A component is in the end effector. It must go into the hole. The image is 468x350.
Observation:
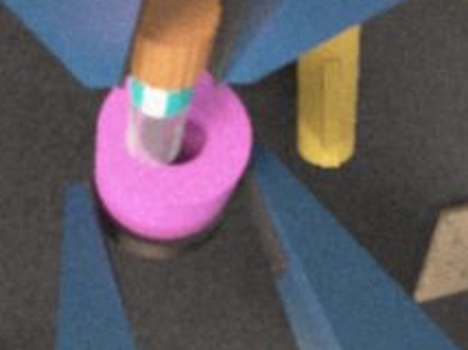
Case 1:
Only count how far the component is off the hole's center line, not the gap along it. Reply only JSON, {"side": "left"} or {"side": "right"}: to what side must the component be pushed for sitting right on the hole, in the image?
{"side": "right"}
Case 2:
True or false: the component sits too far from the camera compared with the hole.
False
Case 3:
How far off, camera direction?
5.6 mm too close to the camera.
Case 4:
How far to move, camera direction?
5.6 mm away from the camera.
